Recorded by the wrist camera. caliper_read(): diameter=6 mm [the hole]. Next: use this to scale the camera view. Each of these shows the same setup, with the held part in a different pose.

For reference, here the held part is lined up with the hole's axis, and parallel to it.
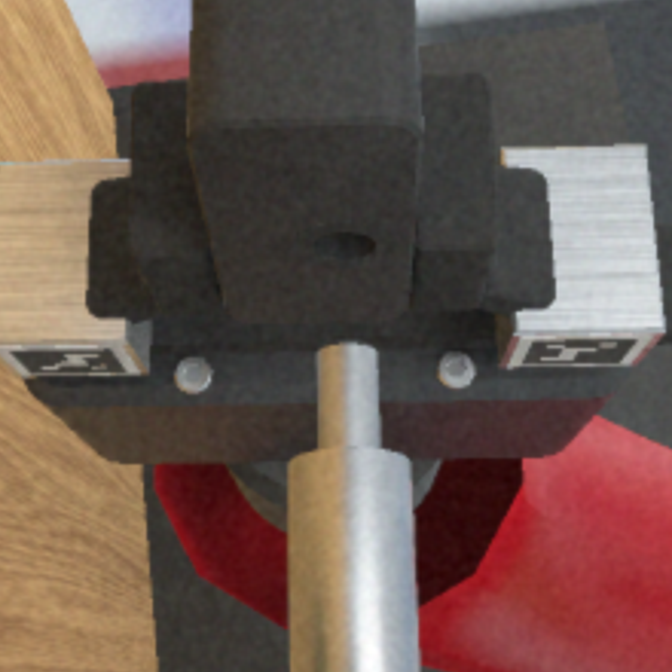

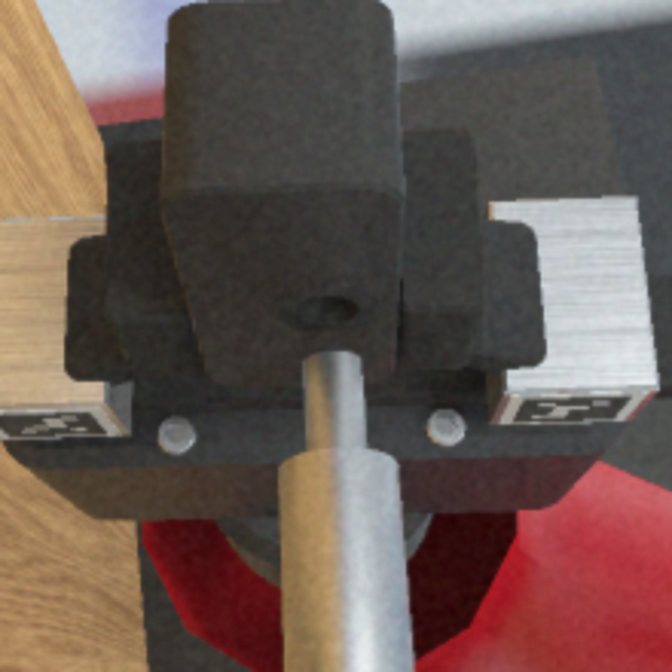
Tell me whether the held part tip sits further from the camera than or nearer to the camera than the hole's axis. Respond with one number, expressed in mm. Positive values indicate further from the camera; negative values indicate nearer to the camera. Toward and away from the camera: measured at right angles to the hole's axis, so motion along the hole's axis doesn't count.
3.7
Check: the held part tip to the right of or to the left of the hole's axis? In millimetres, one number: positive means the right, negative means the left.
0.3
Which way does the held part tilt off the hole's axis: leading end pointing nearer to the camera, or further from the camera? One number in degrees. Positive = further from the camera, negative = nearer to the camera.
3
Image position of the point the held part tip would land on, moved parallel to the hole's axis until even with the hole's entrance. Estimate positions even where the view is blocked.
(330, 325)
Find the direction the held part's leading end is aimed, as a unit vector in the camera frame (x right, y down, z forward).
[-0.03, -0.86, 0.50]
